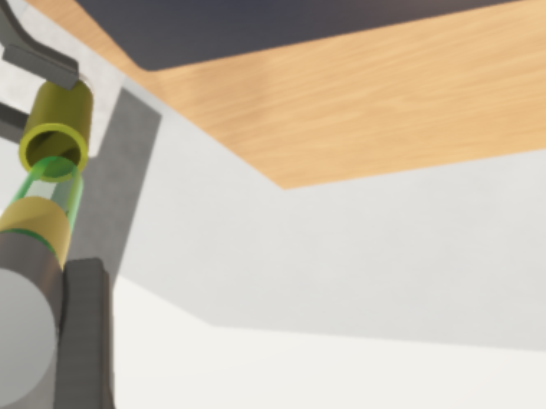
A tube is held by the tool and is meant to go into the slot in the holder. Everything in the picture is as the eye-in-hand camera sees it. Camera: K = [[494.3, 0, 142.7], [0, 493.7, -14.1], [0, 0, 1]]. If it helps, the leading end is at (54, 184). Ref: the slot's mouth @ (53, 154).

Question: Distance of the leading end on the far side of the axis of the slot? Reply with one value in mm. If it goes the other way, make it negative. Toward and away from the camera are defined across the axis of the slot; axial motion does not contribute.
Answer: 0

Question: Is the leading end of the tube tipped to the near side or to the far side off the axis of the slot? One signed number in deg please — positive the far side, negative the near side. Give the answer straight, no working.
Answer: +21

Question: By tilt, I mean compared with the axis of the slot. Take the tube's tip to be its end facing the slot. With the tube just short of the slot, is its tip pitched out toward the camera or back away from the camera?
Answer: Back away from the camera

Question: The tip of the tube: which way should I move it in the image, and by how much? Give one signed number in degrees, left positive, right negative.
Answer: 4°

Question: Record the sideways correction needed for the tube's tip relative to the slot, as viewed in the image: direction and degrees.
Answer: Left, 4°
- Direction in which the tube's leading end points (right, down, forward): [-0.04, 0.08, 1.00]
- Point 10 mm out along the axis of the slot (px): (48, 175)
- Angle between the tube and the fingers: 36°
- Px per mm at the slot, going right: 3.2
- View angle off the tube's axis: 18°
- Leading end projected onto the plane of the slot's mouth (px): (60, 156)
